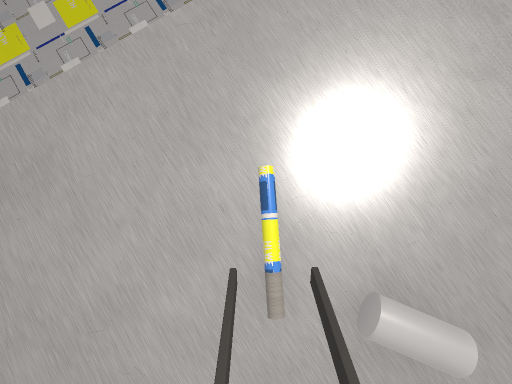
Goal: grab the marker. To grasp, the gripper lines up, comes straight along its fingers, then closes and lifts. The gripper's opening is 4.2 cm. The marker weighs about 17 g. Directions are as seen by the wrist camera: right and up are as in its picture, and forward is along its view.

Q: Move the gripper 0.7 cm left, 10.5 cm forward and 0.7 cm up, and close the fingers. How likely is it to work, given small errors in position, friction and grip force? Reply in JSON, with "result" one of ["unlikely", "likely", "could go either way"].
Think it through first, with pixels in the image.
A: Open fingertips: (238, 234) and (281, 233)
Their height above the table: 0.5 cm
Way in: clear.
The fingers overlap it by 1.7 cm from their tips.
Width at the pads: 1.5 cm
Once gripped, the pads press on it head-on.
Weight: about 17 g
Center of mass: (271, 239)
The pads can hold that.
Answer: {"result": "likely"}
